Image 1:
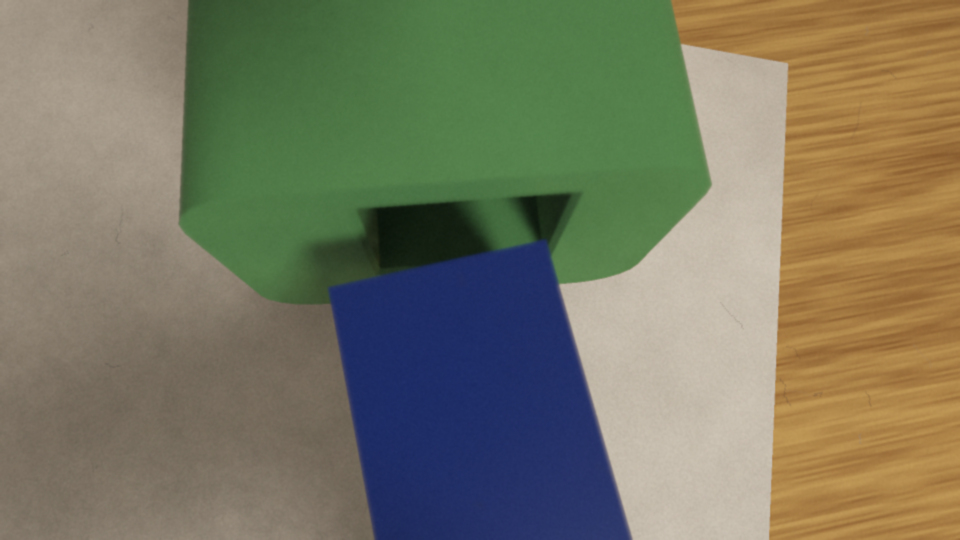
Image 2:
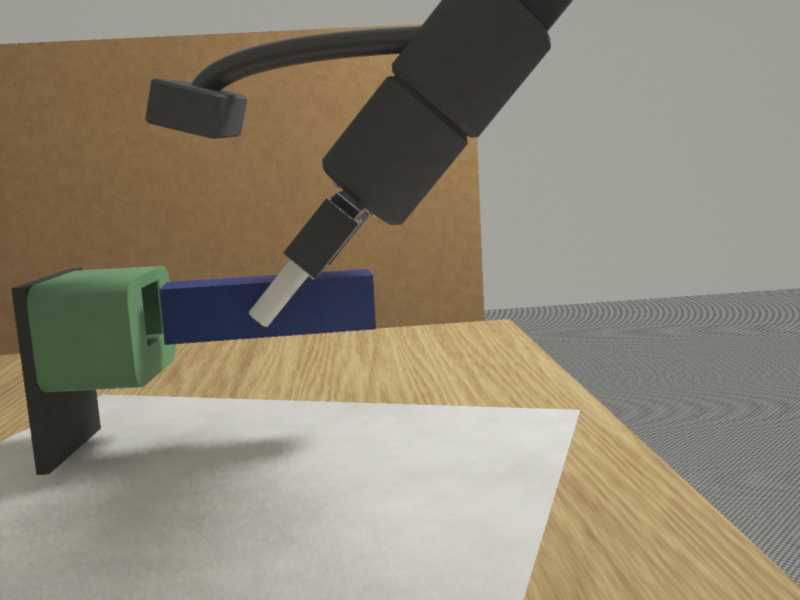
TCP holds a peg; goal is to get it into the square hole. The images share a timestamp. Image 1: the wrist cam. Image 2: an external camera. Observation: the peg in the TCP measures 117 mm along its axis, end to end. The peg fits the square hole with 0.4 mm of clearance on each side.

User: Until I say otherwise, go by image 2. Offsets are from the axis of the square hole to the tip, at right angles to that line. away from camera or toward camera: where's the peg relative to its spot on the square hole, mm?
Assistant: toward camera, 5 mm

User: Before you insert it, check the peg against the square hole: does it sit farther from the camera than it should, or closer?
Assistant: Closer

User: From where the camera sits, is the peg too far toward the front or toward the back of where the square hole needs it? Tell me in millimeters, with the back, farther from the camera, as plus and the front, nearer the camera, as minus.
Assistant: -5 mm

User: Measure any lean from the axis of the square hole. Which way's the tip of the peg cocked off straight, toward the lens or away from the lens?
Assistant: Toward
